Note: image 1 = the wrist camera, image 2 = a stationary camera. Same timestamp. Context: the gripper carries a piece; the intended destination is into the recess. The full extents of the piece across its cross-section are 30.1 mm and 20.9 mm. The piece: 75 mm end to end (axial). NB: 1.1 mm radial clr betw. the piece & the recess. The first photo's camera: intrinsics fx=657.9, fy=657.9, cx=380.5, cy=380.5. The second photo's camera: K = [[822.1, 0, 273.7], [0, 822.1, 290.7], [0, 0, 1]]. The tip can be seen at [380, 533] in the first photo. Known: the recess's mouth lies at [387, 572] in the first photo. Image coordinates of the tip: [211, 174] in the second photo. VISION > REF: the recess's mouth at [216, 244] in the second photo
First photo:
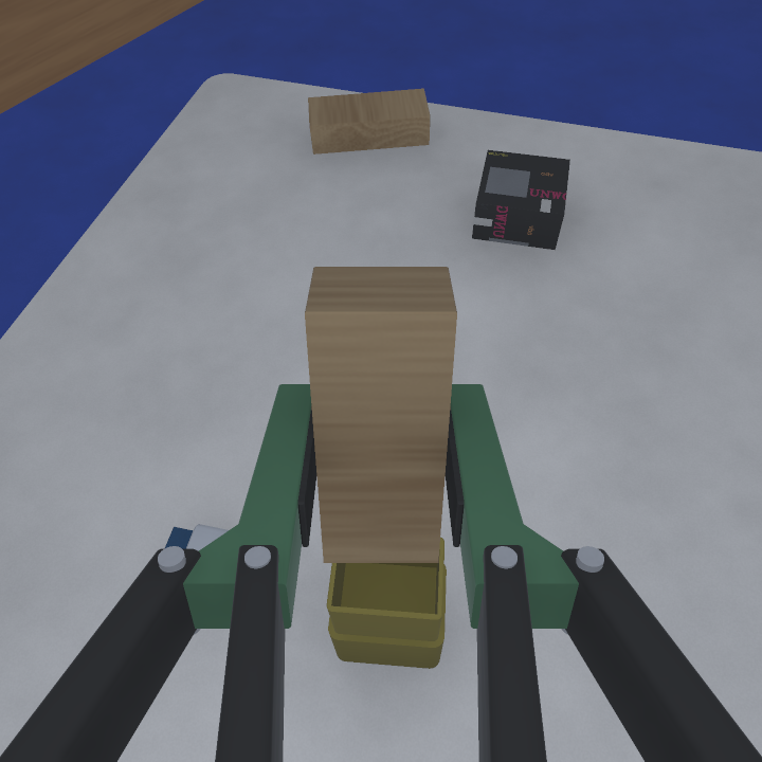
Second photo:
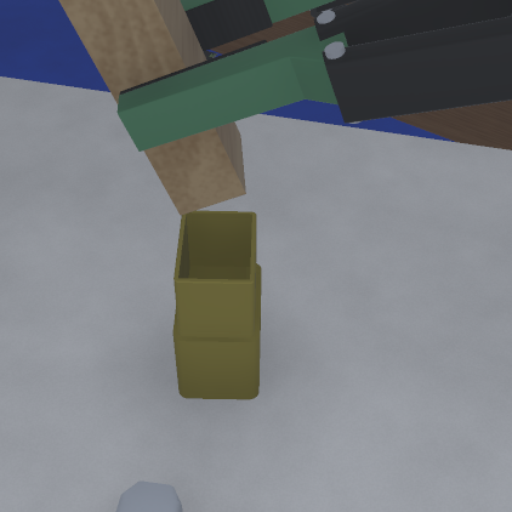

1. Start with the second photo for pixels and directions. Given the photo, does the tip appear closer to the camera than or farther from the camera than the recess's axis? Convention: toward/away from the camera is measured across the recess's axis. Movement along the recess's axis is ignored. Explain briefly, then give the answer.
The second photo: tip at [211, 174], recess at [216, 244]
The first photo: tip at [380, 533], recess at [387, 572]
Let g be the gap along the axis, d the offset away from the second photo's camera, and s the offset to the right in the second photo
s ≈ -0.7 mm
In the second photo it looks 21.6 mm out along the axis: 0.73 g + 0.68 d = 21.6
In the first photo it looks -1.0 mm across the axis (right is positive): 1.0 d - 0.06 s = -1.0
Solving: g = 30.6 mm, d = -1.0 mm
Final answer: Closer
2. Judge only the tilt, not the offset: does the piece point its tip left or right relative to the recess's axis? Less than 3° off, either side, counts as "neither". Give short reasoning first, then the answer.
Tip at [211, 174]
50 mm back along its center line: [141, 34]
If it were straight, that would be at [206, 24]
The difference has a component of 65.7 px left
At about 3.8 px/mm, that's 65.7 / 3.8 = 17.3 mm
Its rear end leans asin(17.3 / 50) = 20° that way, so its tip points right
Final answer: Right
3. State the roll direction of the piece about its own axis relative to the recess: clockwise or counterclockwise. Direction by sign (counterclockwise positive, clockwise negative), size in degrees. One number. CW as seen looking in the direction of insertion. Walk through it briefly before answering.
Across its tip, its midline runs from [180, 185] to [243, 164]
Matched to the recess, that would run from [180, 183] to [243, 165]
So it's rolled about 5° counterclockwise
Final answer: 5
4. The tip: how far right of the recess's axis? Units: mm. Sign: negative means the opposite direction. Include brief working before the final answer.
Tip at [211, 174], recess at [216, 244]
Gap along the axis ≈ 30.6 mm
Pushed straight in, it lands at [214, 247]
Its miss has a component of 2.1 px left
Scale that way ≈ 2.99 px/mm
Offset = 2.1 / 2.99 = 0.7 mm
Final answer: -0.7
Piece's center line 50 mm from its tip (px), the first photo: [380, 385]
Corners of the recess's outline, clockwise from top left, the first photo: [340, 533], [440, 540], [437, 614], [331, 606]
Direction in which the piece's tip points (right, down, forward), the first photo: [0.00, 0.82, 0.57]
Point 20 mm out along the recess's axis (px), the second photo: [215, 198]
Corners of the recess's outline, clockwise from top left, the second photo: [186, 212], [252, 213], [250, 279], [178, 278]
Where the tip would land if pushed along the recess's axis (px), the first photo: [383, 570]
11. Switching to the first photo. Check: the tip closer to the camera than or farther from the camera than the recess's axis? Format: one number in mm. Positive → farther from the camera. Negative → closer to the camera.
0.8
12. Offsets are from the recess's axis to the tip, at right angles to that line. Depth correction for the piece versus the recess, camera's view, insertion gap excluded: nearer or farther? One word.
nearer
